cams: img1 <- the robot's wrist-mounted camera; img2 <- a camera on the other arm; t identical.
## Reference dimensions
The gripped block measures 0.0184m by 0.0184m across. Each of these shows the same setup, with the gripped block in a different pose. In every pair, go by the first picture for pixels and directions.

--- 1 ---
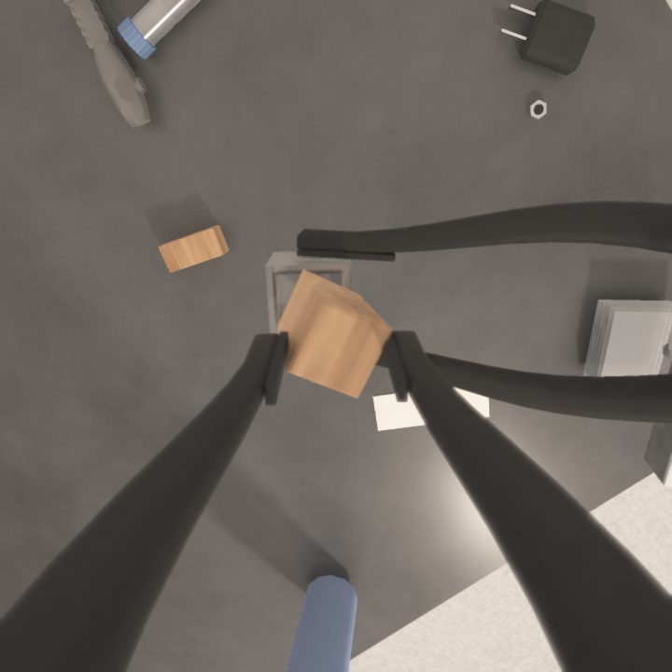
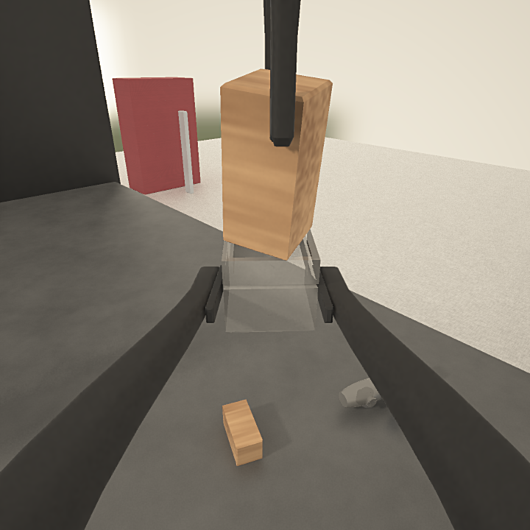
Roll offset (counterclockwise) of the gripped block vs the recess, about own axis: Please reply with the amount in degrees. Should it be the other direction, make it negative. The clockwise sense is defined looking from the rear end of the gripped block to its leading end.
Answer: -27.1
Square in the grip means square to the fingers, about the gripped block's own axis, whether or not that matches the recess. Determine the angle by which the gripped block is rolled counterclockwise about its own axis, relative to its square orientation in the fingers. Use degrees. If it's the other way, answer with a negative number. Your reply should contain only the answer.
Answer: -26.9

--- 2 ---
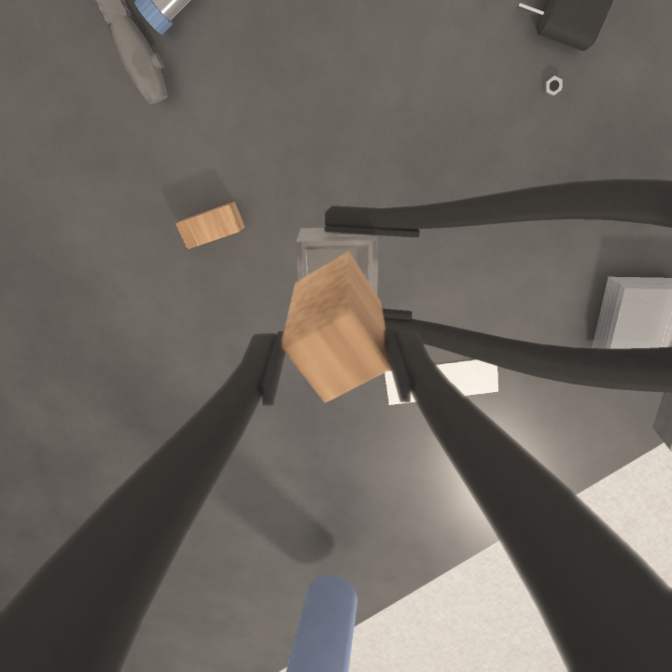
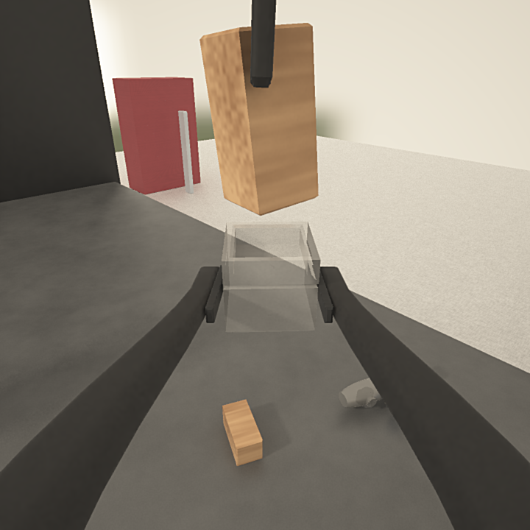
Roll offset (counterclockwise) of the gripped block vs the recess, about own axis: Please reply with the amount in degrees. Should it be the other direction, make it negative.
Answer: +31.0
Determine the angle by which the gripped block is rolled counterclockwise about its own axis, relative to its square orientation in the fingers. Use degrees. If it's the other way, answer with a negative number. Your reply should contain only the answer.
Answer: +31.1
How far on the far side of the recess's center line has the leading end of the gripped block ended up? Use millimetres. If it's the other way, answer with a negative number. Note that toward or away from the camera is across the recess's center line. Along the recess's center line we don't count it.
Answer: -0.2

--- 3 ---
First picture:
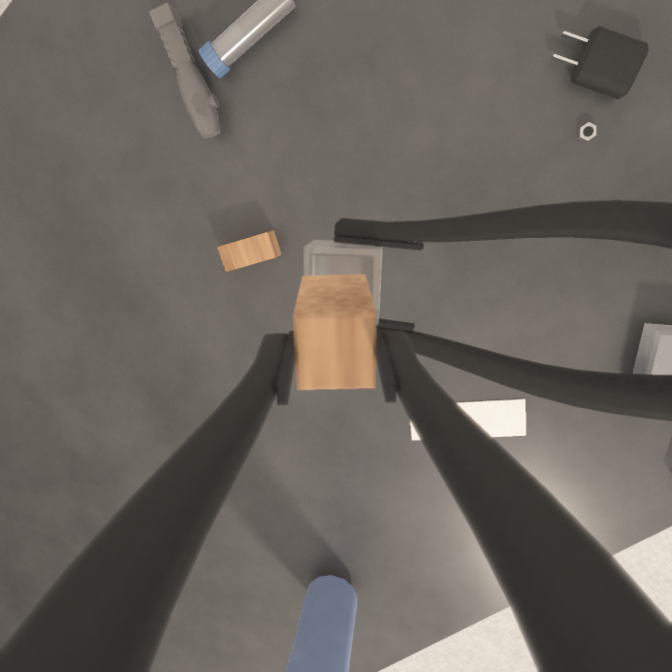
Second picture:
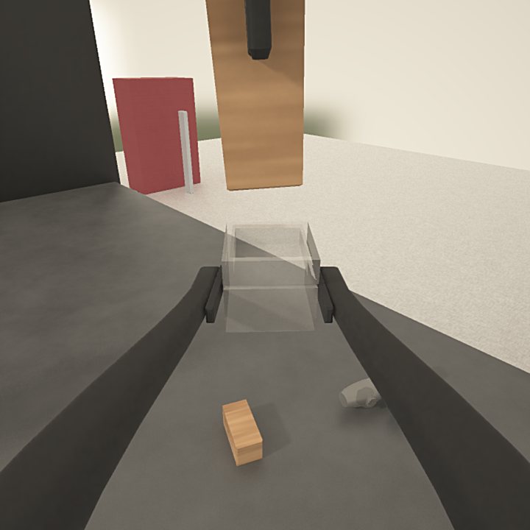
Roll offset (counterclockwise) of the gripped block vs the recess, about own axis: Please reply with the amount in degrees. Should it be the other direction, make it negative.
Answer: +1.8
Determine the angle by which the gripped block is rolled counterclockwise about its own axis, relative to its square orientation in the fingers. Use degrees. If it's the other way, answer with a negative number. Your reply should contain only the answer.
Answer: 0.0
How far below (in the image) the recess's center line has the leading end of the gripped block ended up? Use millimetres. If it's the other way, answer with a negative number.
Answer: +1.8

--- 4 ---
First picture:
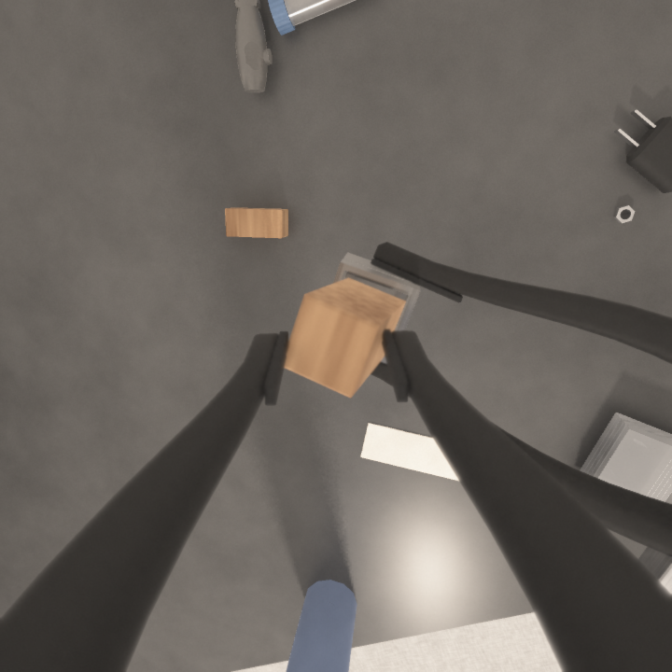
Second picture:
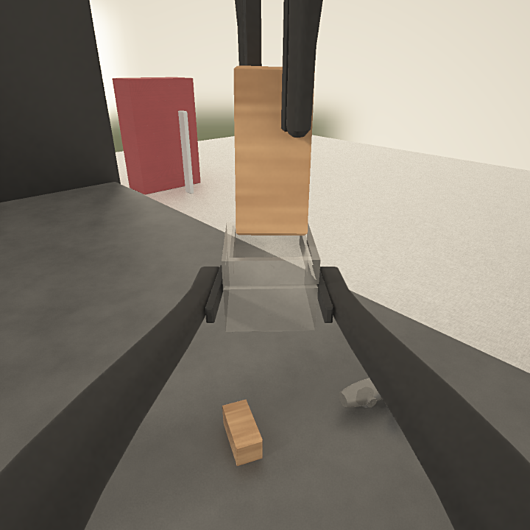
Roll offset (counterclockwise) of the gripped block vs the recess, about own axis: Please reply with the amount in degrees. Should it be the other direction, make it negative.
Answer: -0.7
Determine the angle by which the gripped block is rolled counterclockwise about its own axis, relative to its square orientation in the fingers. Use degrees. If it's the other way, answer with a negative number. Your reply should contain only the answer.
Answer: -21.3
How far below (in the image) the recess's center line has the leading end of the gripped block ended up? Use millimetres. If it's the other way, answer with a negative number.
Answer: -0.2
